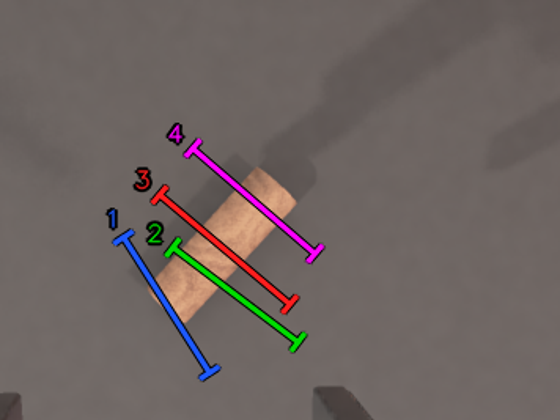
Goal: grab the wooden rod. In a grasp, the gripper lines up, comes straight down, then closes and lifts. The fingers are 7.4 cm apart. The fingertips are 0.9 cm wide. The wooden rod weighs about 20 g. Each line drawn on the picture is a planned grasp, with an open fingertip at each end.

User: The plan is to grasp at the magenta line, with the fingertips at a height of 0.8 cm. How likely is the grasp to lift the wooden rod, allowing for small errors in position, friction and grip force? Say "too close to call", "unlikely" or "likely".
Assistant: likely
